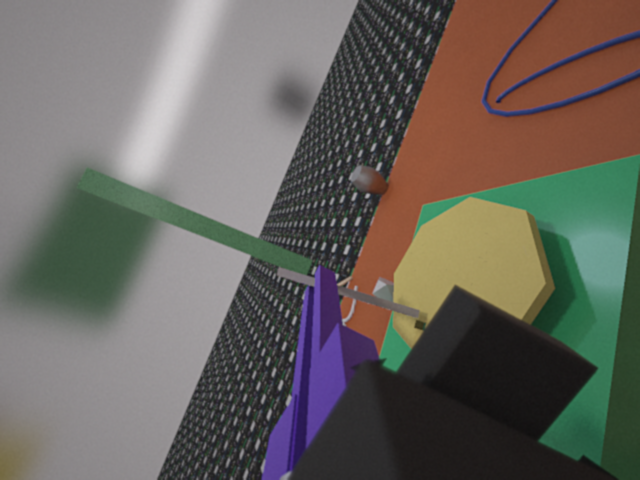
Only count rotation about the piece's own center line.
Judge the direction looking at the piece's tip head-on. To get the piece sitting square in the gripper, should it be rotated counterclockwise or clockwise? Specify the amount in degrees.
Counterclockwise, 22°

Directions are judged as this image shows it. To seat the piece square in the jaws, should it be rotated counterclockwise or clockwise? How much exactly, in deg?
Clockwise, 22°
